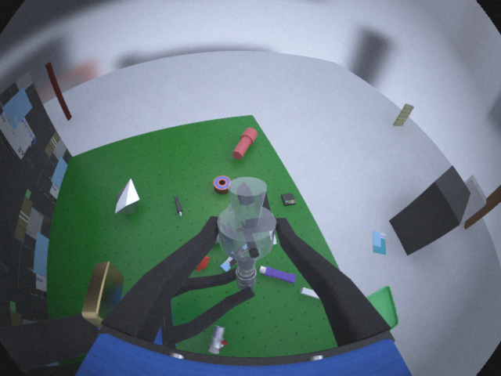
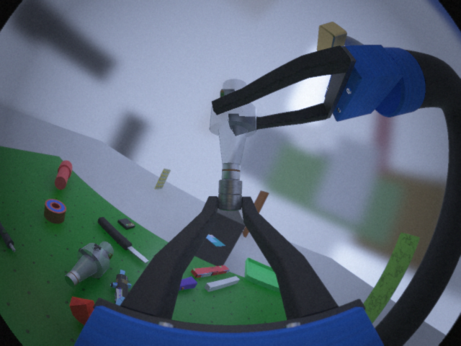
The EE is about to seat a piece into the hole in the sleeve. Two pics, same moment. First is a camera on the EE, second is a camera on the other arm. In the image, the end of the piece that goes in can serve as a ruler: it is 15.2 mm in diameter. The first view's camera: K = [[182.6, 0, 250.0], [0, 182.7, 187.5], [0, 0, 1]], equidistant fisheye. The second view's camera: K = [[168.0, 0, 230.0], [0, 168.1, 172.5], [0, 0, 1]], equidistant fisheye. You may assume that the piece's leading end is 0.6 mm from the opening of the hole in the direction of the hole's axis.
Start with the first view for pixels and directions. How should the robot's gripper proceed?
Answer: It's lined up and straight, so guide it straight in.
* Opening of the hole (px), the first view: x=246, y=271
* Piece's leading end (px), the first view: x=246, y=271
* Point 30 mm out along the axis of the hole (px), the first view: x=246, y=251
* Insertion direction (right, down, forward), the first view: [-0.02, 0.86, 0.50]
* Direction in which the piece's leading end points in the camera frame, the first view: [-0.02, 0.86, 0.50]
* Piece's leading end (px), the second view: x=230, y=179
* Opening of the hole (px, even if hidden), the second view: x=230, y=180
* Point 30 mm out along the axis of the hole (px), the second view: x=232, y=145
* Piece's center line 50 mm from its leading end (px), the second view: x=233, y=122
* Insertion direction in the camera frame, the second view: [-0.04, 0.99, -0.12]
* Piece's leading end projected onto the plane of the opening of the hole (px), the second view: x=230, y=180
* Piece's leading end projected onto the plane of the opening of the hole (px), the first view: x=246, y=271
